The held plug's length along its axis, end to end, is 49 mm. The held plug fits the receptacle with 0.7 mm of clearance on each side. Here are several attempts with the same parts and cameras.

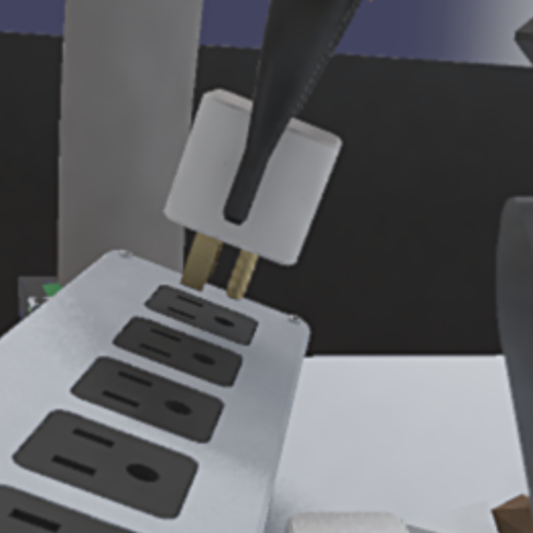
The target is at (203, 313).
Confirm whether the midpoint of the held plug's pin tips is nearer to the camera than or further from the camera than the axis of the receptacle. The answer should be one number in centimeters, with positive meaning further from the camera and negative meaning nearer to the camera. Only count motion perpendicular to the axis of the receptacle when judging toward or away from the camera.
0.00

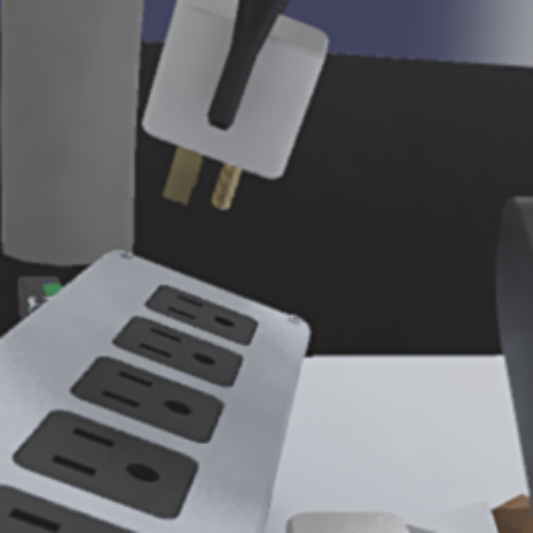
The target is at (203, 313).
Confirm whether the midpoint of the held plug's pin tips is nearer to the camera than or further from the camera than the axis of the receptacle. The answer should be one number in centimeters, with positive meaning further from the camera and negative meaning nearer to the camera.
-0.11

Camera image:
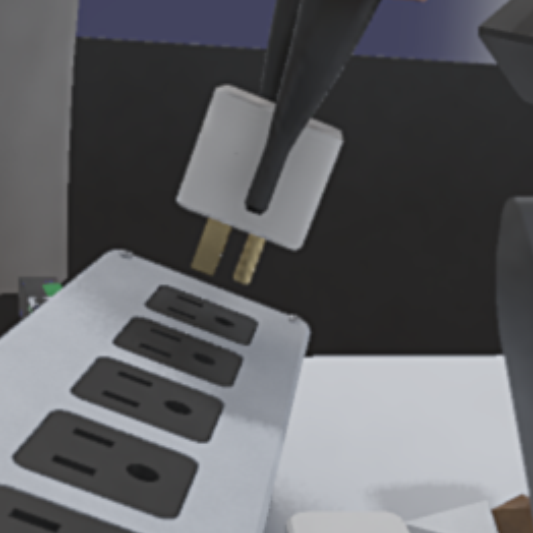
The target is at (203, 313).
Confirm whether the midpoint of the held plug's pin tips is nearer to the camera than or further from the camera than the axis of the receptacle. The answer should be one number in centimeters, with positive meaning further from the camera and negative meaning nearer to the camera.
+1.70

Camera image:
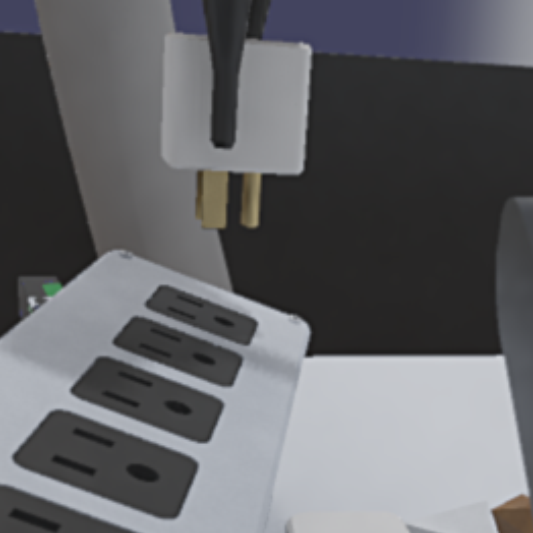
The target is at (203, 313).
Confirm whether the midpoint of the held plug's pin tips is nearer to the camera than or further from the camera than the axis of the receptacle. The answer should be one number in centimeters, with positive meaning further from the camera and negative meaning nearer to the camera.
+1.09

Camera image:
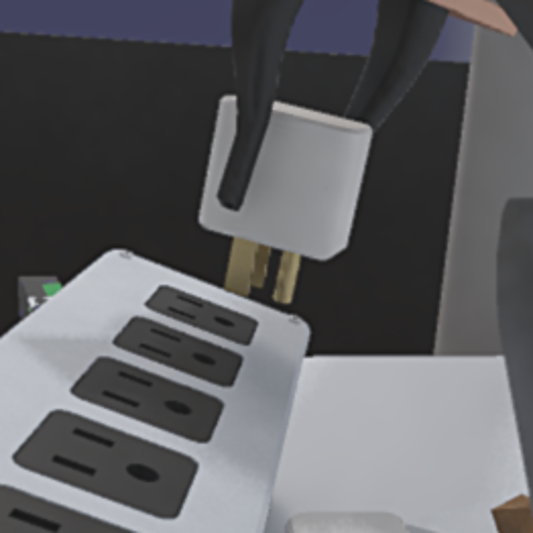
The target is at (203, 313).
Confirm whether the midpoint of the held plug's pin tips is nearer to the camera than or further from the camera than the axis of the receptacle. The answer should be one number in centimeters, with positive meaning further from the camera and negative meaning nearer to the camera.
-0.23

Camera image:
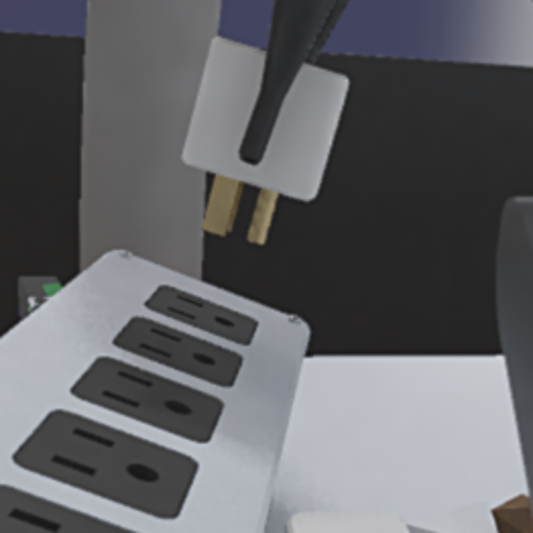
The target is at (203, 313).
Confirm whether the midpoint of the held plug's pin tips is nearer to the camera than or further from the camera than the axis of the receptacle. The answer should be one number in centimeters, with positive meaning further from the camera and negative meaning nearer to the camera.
+0.92
